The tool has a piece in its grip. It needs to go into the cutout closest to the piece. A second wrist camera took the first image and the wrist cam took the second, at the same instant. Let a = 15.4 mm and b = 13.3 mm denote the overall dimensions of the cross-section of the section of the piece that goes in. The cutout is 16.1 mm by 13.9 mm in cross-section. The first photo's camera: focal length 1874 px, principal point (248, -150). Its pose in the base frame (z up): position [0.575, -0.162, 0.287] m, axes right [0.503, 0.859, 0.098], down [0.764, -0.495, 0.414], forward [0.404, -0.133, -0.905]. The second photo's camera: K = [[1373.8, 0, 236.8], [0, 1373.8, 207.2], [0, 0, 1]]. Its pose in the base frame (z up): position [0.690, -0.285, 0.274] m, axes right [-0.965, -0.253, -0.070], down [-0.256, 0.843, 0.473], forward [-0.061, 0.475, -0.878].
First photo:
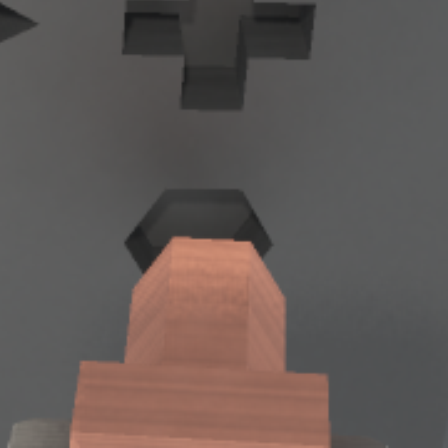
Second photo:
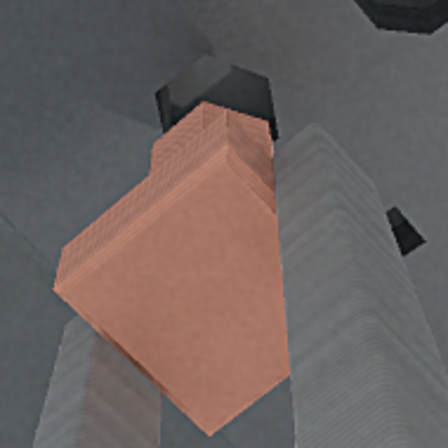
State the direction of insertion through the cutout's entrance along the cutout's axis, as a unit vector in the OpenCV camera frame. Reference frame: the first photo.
[-0.10, -0.41, 0.90]

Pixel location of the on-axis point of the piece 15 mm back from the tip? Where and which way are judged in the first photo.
(202, 393)

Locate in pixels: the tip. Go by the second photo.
(217, 163)

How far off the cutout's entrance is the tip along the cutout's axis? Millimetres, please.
10.5 mm

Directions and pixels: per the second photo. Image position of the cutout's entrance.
(217, 115)

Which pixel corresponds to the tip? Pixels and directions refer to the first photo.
(208, 293)

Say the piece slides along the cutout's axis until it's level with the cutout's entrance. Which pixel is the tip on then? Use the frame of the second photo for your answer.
(224, 125)

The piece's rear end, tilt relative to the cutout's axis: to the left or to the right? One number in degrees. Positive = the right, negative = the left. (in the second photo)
4

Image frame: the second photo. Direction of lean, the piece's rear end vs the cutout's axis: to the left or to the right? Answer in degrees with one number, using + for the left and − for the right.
-4

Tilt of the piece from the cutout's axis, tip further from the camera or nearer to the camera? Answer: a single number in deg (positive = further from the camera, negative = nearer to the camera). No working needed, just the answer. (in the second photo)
5

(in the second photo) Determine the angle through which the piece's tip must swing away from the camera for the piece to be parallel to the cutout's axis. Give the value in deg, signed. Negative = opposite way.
-5

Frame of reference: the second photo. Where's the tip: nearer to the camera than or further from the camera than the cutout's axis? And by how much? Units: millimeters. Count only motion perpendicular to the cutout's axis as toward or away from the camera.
further, 1.1 mm

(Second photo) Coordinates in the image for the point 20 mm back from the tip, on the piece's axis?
(217, 237)

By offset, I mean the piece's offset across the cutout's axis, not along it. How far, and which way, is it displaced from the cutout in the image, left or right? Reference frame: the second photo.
1.1 mm right

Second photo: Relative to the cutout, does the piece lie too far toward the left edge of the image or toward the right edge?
It lies too far toward the right edge.

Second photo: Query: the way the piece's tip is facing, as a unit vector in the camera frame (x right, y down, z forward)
[-0.01, -0.40, 0.91]

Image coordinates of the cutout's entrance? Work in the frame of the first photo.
(198, 243)

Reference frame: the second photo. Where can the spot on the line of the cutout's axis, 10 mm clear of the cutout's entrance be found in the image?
(209, 152)

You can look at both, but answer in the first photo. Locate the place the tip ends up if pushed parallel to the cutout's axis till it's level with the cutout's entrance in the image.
(201, 232)
